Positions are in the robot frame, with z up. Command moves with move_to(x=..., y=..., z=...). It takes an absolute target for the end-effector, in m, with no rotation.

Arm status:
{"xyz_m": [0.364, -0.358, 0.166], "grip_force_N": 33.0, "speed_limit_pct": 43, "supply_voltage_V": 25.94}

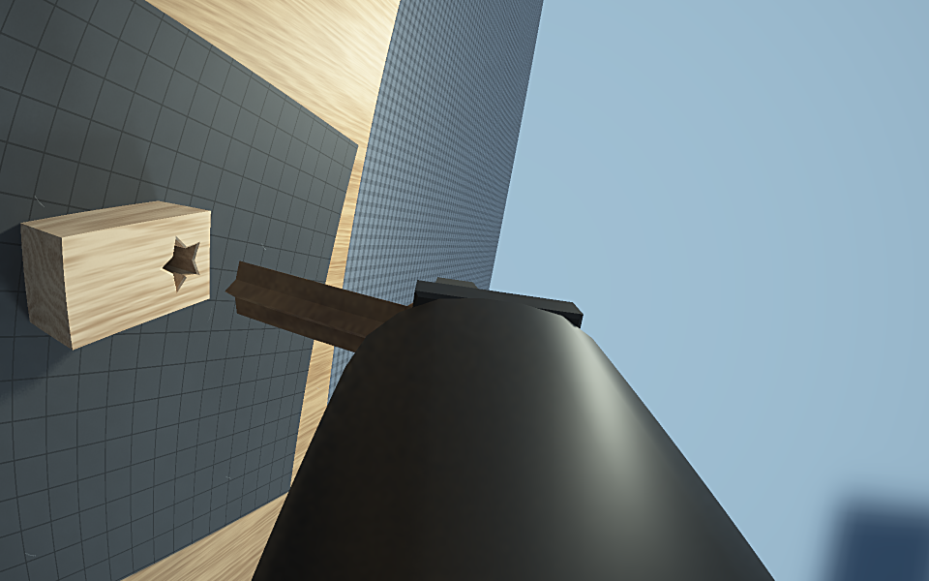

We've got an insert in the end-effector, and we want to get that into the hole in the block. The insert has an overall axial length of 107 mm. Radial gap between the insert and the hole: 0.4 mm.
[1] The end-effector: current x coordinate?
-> 0.364
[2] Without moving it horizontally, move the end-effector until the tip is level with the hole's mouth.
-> move_to(x=0.364, y=-0.358, z=0.125)
